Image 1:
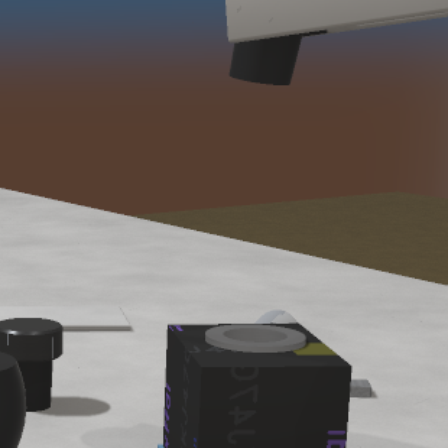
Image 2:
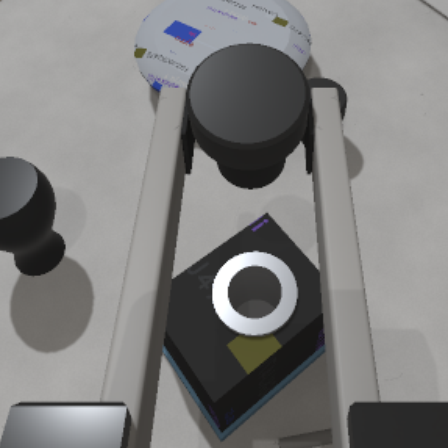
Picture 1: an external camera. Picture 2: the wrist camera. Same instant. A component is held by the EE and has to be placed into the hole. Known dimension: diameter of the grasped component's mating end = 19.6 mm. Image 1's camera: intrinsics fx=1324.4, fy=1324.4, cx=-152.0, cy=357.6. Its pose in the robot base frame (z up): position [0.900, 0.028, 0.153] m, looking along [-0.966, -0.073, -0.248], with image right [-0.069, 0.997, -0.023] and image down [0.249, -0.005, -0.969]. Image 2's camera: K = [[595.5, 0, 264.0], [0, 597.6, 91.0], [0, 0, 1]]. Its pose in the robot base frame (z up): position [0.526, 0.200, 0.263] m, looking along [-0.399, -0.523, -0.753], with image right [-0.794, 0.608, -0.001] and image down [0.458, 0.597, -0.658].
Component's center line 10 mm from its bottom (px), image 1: (266, 46)
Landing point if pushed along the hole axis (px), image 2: (255, 283)
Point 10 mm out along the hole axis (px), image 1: (256, 304)
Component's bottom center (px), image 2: (251, 156)
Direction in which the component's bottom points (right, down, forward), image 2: [0.00, 0.52, 0.85]
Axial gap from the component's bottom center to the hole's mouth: 80.9 mm

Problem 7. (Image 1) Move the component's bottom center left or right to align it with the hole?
Right

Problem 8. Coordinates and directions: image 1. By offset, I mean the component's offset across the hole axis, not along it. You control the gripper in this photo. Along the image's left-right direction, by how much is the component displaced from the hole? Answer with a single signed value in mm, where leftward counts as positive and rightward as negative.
+2.8 mm

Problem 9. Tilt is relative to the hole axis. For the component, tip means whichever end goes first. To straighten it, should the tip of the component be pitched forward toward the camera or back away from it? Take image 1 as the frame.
The tip should be pitched forward toward the camera.

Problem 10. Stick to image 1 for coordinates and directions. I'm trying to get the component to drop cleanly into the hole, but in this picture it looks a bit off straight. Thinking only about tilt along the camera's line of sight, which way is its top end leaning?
Toward the camera
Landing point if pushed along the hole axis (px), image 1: (246, 333)
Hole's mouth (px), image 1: (255, 335)
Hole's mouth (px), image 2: (254, 291)
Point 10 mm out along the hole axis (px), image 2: (254, 279)
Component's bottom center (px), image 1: (259, 79)
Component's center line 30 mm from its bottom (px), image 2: (248, 99)
